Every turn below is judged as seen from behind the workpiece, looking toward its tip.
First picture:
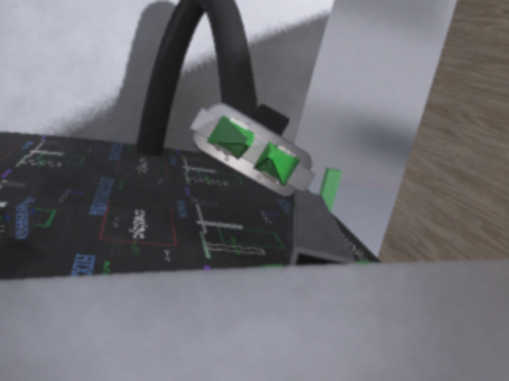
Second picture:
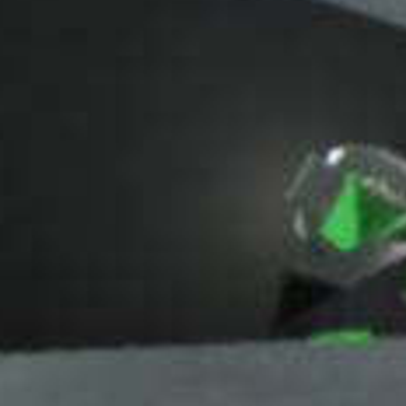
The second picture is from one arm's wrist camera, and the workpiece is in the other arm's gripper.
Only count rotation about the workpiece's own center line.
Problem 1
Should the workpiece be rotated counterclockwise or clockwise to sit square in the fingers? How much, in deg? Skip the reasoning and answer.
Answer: Counterclockwise, 15.9°

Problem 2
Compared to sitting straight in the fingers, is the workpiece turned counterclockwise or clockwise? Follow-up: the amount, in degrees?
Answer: Clockwise, 15.9°
